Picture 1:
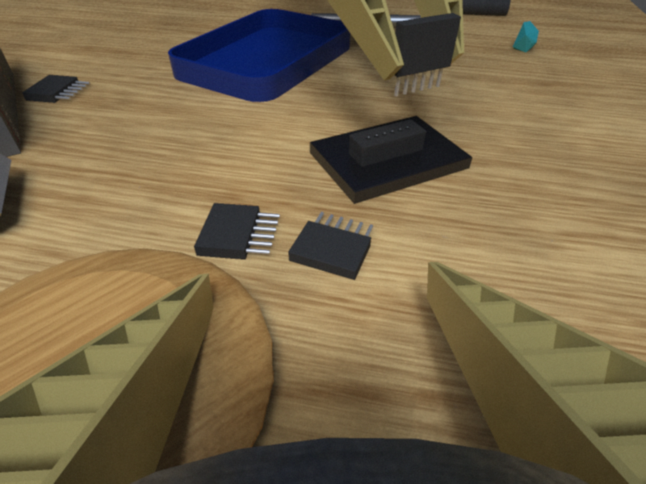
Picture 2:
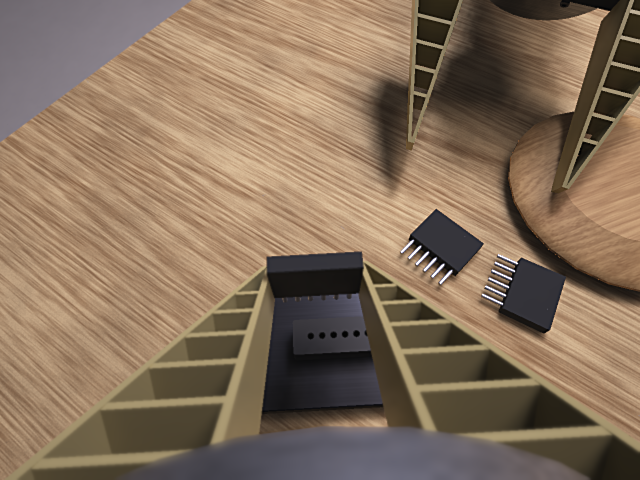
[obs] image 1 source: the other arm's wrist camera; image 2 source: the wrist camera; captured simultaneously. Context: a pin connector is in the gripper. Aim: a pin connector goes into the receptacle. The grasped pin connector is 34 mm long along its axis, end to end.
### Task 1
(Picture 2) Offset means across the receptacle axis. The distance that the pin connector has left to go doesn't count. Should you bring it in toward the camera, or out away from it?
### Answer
In toward the camera
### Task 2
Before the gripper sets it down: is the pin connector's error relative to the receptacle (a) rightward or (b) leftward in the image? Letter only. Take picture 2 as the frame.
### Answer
b
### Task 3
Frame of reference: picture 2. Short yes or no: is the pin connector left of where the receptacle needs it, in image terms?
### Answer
Yes
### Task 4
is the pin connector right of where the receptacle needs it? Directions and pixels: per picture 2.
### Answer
no
